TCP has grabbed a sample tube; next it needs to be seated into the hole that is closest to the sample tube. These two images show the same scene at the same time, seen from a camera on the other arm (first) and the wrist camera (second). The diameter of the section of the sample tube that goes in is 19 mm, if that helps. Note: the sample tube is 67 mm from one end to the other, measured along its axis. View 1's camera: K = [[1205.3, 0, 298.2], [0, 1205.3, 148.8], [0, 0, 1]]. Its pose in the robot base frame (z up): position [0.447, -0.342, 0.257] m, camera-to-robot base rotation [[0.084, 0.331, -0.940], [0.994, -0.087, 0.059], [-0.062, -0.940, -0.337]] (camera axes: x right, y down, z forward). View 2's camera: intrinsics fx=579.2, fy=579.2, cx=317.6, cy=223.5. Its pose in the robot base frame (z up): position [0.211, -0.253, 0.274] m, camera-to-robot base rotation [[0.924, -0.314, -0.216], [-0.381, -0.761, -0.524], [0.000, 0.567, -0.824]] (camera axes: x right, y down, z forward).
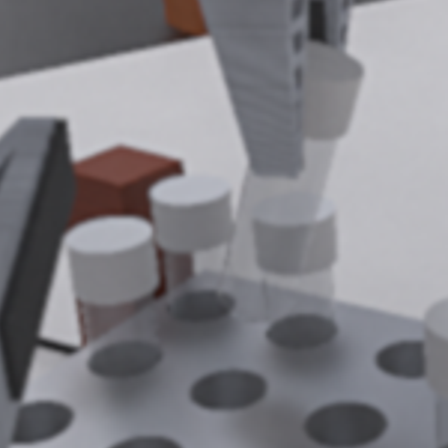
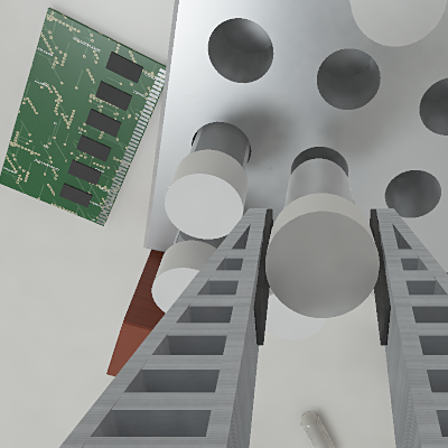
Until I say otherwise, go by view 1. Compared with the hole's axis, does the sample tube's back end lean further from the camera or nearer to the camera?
Nearer
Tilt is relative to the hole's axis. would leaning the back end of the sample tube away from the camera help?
yes
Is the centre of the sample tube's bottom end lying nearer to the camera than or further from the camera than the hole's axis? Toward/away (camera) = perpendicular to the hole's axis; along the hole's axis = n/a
Nearer
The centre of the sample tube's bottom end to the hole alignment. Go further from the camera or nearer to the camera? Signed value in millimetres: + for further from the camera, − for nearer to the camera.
+3.1
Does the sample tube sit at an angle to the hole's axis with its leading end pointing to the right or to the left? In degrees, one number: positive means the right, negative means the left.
-16
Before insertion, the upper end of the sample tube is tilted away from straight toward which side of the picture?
Right
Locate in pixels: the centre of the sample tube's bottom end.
(254, 303)
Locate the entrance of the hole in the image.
(228, 389)
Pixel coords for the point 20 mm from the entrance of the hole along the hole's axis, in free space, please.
(222, 320)
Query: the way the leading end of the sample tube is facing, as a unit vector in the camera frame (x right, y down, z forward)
[-0.23, 0.88, 0.42]
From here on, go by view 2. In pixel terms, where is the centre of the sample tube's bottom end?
(318, 188)
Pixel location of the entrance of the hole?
(319, 172)
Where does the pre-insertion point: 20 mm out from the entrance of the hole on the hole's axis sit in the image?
(319, 202)
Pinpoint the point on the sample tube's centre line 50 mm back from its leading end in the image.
(321, 239)
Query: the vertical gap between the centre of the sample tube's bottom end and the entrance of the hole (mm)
25.6 mm
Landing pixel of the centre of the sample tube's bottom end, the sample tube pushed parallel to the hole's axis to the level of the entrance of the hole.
(318, 150)
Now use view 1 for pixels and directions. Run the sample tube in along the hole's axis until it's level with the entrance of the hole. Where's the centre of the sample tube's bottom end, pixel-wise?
(261, 392)
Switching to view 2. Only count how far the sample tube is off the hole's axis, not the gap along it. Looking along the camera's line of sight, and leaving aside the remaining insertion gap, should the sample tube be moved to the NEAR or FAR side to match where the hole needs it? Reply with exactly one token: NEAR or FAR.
FAR
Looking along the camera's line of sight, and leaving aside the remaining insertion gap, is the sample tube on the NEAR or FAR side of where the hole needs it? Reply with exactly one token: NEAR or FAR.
NEAR
